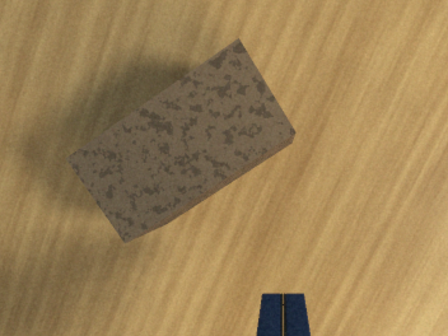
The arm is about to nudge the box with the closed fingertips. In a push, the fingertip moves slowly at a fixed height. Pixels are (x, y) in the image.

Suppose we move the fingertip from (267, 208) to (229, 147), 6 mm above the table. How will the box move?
It slides, and turns counterclockwise by about 10° (seen from above).
